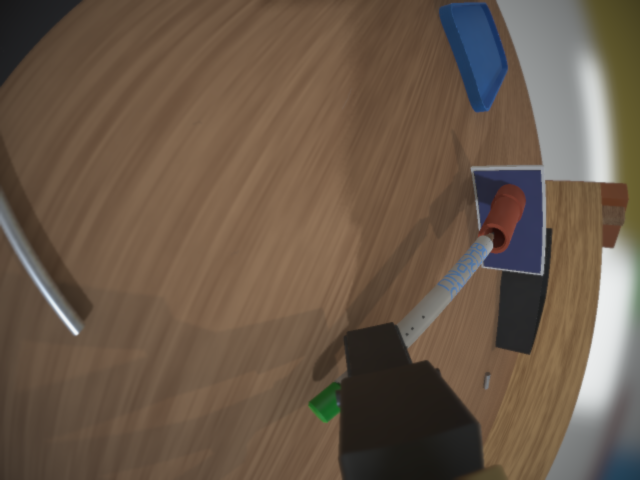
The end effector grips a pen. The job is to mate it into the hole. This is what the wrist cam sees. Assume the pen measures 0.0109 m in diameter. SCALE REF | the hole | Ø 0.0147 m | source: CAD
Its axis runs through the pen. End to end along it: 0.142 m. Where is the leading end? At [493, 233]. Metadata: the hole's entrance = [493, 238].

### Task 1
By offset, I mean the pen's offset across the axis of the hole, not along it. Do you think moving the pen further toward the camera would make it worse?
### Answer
Yes
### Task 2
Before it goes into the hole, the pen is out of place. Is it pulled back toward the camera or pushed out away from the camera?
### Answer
Pulled back
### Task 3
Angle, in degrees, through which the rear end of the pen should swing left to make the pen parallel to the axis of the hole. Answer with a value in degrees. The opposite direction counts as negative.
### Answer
-8
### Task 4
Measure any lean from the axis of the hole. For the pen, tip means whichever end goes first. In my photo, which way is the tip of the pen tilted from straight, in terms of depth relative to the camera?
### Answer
Toward the camera
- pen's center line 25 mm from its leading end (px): [476, 254]
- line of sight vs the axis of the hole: 34°
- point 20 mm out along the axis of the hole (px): [485, 256]
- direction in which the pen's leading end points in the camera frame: [0.76, -0.49, 0.44]
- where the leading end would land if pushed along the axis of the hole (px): [494, 231]
